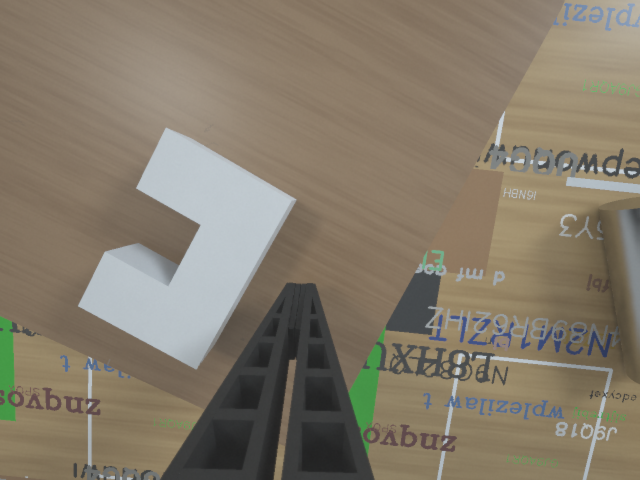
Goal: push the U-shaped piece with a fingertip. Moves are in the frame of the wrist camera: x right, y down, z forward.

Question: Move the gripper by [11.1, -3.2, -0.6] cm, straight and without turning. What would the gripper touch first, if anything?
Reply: Nothing

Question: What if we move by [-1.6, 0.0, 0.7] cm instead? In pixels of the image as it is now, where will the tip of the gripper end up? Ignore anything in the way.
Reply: [269, 294]

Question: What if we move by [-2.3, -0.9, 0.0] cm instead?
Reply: [254, 277]

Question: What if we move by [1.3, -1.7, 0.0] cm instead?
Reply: [327, 260]

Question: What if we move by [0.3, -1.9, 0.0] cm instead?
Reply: [307, 258]
